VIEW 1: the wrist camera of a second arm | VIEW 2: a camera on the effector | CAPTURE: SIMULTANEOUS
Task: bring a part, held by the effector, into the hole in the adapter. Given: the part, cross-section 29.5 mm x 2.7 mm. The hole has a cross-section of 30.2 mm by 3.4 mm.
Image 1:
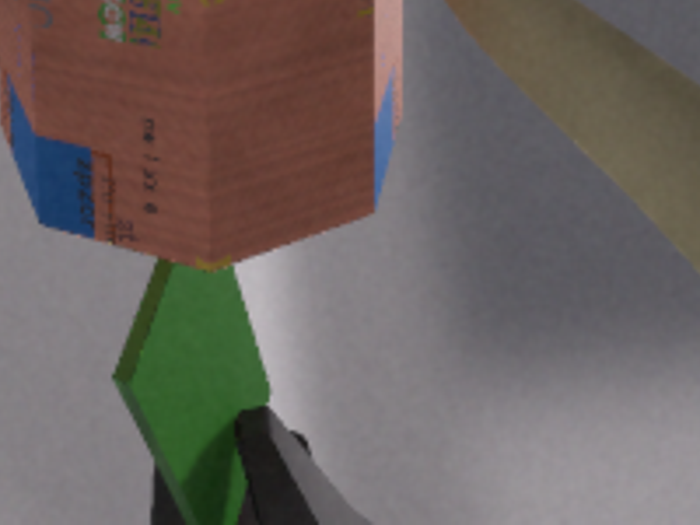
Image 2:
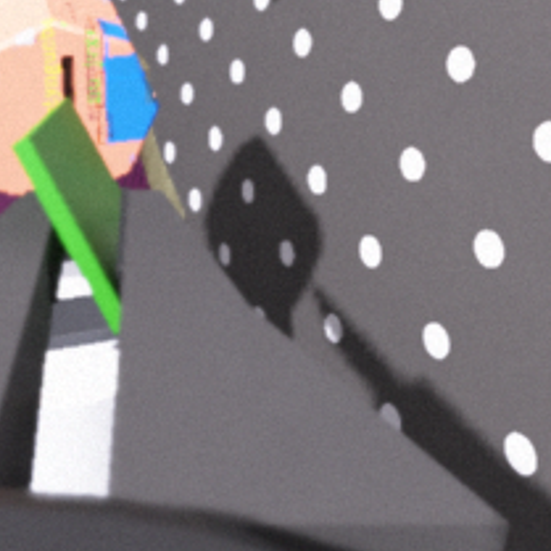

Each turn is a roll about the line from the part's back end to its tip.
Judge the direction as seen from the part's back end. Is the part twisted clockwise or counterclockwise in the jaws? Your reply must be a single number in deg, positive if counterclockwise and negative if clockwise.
29
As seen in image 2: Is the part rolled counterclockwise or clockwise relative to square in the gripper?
Counterclockwise
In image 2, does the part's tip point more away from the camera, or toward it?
Away
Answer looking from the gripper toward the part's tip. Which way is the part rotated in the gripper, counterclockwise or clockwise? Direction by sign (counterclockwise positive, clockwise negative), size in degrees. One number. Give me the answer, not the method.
29
